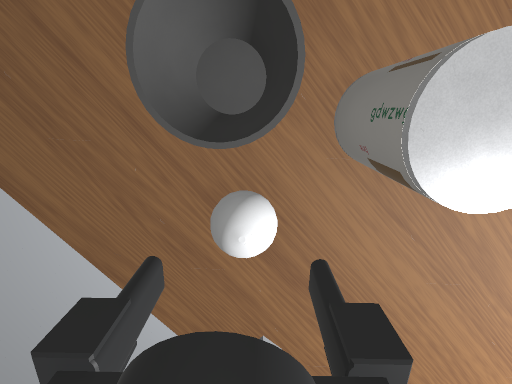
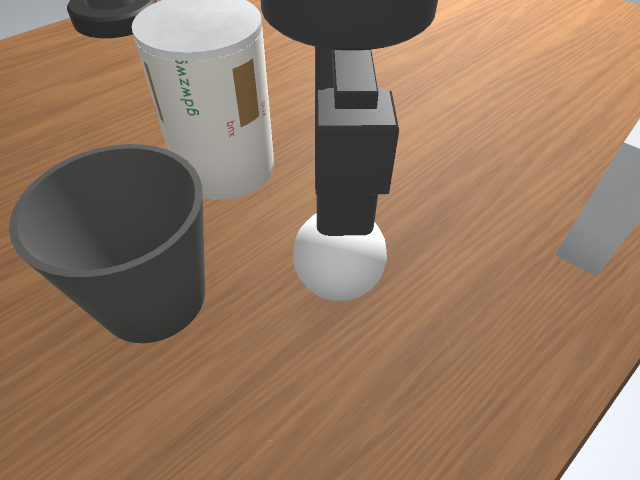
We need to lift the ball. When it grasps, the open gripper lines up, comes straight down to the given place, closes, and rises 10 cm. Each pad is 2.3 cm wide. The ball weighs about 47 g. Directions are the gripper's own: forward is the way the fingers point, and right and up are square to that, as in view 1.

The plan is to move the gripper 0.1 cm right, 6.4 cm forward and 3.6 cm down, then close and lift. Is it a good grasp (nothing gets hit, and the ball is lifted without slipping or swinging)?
No.
